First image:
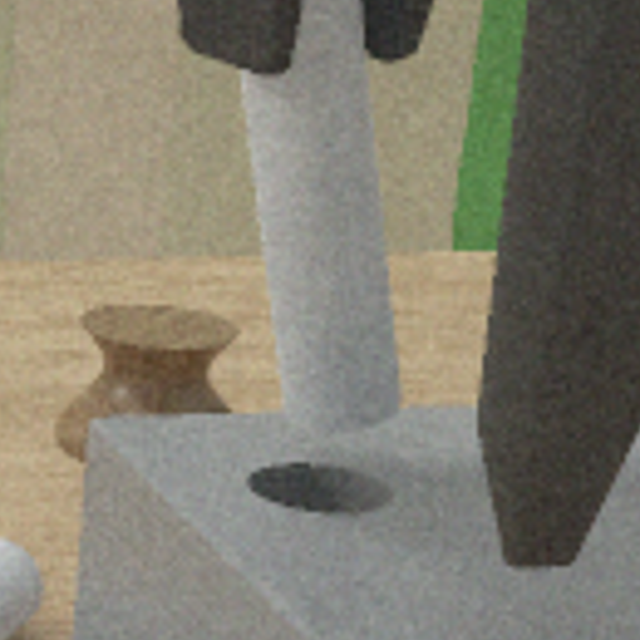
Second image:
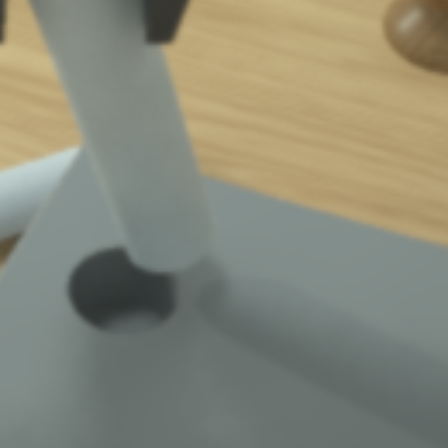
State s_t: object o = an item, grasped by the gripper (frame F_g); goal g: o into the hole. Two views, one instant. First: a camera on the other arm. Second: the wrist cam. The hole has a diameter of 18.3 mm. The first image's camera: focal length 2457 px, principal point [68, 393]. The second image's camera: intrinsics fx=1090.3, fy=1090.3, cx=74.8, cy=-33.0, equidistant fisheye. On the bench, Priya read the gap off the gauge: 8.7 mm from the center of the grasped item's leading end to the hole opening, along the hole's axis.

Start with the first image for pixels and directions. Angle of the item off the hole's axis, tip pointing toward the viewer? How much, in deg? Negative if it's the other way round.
-13
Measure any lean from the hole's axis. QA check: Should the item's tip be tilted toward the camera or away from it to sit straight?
The tip should be tilted 13° toward the camera.
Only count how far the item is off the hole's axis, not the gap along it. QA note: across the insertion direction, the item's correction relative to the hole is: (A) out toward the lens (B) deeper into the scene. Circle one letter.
A
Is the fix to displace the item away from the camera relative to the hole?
No
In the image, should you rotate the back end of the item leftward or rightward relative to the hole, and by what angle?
Rightward, 11°
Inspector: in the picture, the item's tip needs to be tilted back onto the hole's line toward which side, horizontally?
Left
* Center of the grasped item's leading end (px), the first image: [342, 403]
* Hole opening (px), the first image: [320, 488]
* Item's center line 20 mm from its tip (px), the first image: [326, 261]
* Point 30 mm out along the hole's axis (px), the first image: [345, 252]
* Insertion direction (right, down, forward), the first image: [-0.07, 0.95, 0.30]
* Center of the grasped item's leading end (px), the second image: [171, 235]
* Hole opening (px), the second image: [123, 289]
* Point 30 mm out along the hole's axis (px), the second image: [134, 158]
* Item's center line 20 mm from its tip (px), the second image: [141, 149]
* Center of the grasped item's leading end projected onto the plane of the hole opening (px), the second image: [166, 270]
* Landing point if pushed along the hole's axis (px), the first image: [335, 469]
